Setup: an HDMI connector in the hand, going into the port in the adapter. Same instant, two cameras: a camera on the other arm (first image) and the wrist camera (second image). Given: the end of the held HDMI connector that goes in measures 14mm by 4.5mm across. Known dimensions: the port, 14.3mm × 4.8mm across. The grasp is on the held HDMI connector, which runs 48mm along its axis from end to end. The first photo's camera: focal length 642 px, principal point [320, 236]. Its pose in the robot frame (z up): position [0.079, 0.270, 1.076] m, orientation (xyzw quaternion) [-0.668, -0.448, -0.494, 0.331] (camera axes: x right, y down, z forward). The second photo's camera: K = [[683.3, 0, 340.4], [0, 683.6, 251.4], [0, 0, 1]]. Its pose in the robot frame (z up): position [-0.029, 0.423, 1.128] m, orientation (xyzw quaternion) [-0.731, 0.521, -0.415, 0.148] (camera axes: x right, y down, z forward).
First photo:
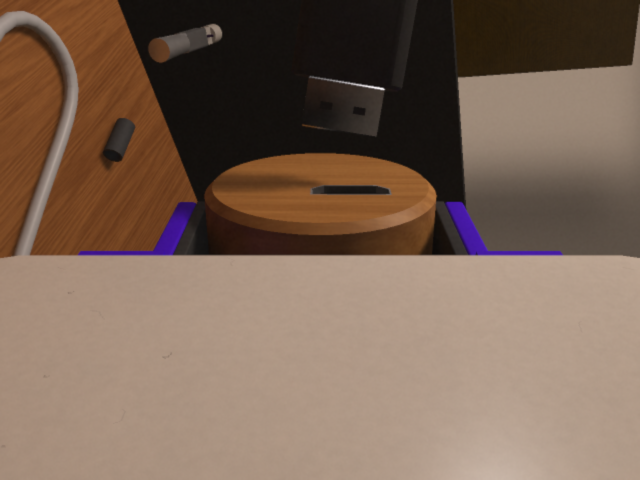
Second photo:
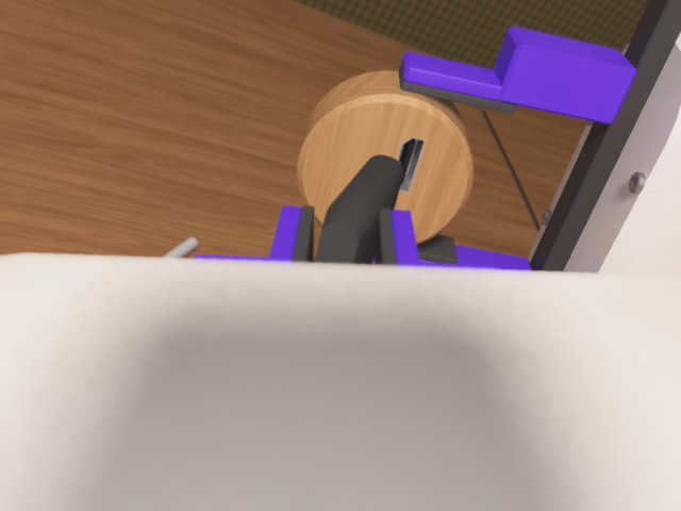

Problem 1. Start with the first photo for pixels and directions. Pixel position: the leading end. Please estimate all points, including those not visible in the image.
[338, 131]

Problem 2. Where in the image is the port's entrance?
[350, 190]

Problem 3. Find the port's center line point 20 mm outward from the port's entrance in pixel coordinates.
[352, 81]

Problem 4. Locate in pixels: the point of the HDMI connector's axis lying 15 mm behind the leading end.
[351, 49]

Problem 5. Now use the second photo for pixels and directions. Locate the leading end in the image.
[384, 187]

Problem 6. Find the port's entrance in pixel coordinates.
[406, 164]

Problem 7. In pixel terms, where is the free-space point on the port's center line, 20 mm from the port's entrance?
[408, 205]

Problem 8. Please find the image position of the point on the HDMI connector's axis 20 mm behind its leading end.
[366, 214]

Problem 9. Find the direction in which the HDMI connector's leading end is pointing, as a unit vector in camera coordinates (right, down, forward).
[0.24, -0.37, 0.90]

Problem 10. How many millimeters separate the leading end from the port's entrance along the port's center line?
9.9 mm

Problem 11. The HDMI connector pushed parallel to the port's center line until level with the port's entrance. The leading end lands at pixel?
[384, 168]

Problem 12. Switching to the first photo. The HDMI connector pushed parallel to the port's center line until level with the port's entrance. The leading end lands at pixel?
[337, 181]

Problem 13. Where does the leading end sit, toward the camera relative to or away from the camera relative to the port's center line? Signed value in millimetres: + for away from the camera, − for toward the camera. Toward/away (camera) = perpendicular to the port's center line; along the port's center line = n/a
4.9

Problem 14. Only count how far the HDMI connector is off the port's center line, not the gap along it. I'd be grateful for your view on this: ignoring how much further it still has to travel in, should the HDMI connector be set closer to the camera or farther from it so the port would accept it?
closer

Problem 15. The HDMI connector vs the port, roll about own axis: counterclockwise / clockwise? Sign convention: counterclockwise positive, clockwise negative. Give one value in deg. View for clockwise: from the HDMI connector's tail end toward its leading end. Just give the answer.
1.5

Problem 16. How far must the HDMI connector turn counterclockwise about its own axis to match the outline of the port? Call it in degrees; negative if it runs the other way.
-1.5

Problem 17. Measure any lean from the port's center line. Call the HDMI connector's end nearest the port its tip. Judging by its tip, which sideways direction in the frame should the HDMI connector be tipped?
Right

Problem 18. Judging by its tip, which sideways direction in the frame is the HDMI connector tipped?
Left

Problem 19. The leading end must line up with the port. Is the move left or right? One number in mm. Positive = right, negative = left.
2.5

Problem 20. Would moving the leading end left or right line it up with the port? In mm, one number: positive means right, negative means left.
2.5

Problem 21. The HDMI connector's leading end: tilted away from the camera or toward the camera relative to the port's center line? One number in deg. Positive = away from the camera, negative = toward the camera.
-13.5

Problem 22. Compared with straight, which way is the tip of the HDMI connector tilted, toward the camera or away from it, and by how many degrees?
Toward the camera, 13.5°
